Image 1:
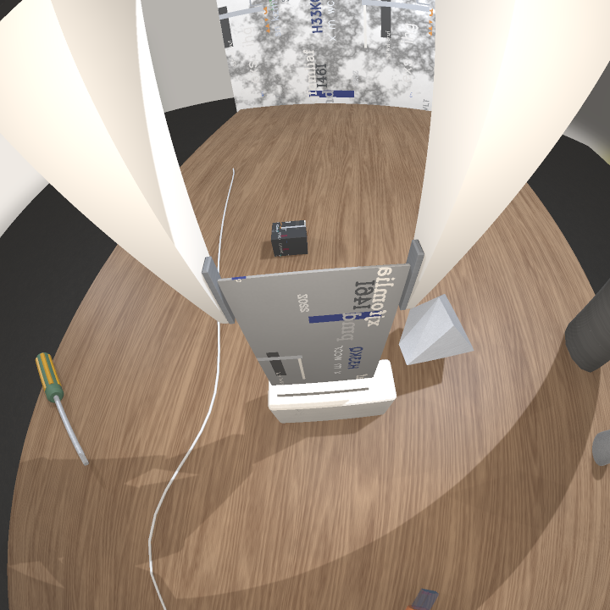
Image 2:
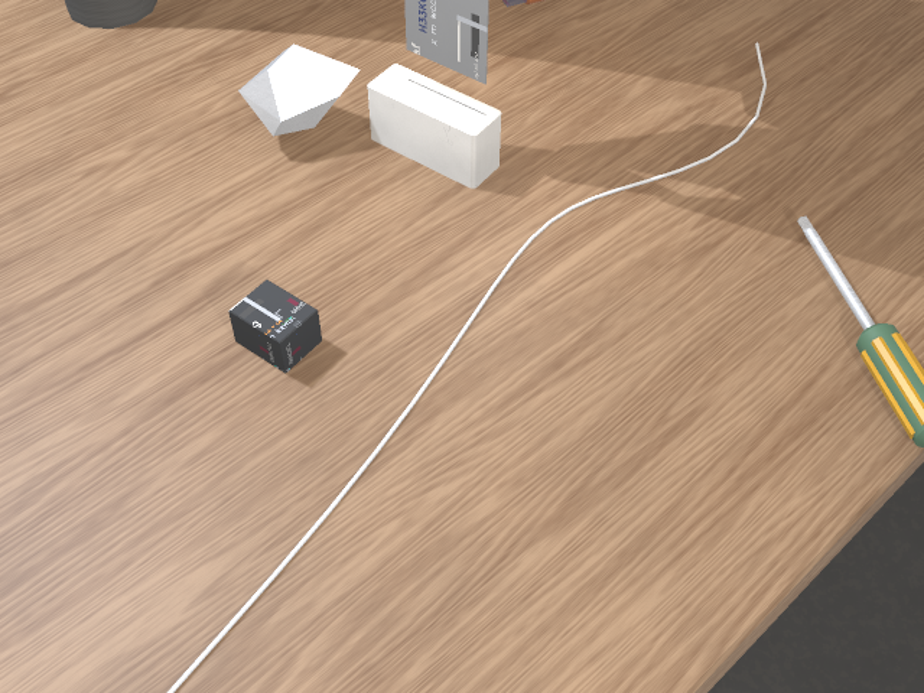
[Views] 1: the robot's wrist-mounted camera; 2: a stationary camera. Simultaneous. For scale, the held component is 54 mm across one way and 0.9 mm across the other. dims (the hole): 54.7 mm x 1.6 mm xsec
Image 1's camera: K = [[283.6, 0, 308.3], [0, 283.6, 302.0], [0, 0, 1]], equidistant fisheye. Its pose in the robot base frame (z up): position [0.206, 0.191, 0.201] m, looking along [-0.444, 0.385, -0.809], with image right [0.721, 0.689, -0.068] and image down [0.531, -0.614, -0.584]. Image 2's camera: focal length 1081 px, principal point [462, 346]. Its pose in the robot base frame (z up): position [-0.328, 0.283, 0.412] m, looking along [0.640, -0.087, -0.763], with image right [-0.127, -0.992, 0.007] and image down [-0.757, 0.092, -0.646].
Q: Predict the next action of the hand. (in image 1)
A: It's lined up and straight, so guide it straight in.
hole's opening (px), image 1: [323, 393]
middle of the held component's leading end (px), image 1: [322, 381]
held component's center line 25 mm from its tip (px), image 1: [321, 362]
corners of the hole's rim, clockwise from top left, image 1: [278, 394], [367, 387], [367, 390], [278, 397]
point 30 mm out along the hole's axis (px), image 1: [321, 375]
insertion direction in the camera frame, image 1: [0.07, 0.58, 0.81]
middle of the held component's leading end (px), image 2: [445, 66]
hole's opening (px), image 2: [446, 96]
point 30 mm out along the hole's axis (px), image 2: [446, 51]
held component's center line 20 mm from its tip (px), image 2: [445, 34]
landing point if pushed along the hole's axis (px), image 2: [446, 96]
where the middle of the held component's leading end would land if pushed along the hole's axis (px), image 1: [323, 392]
